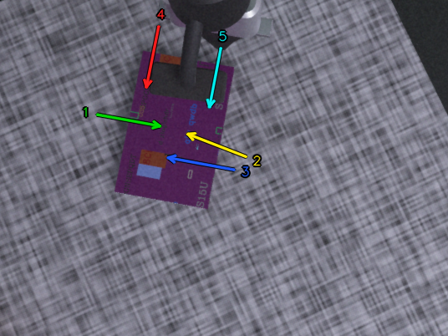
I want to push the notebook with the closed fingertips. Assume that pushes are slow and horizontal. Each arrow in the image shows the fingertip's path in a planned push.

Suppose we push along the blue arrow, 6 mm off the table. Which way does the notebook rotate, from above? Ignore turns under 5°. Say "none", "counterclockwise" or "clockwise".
clockwise
